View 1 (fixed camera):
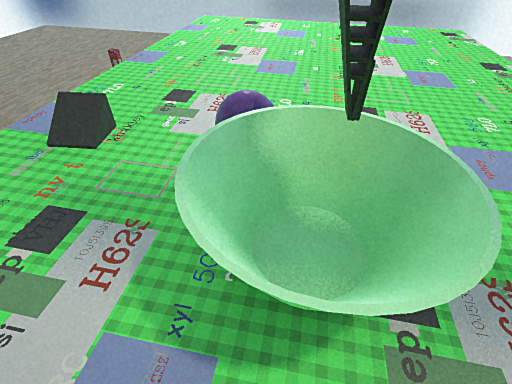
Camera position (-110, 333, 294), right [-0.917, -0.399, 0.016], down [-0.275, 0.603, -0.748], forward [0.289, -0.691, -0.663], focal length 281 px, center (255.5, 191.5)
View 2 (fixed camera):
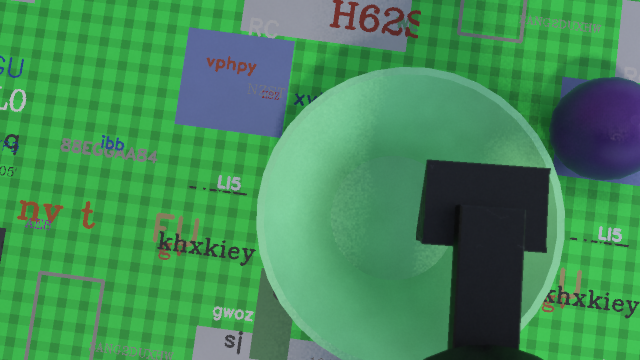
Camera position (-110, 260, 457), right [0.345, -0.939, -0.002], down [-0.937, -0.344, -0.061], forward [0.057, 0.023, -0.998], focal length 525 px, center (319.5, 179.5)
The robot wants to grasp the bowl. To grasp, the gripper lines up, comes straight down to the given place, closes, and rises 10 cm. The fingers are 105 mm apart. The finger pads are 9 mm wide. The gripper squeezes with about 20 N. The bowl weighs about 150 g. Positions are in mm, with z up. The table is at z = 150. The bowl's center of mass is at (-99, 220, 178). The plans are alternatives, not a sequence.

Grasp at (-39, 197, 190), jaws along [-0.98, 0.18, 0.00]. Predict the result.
It swings in the fingers, since they grip too far from its center of mass.

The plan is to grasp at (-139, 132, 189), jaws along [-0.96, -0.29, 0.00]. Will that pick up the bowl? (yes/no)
no
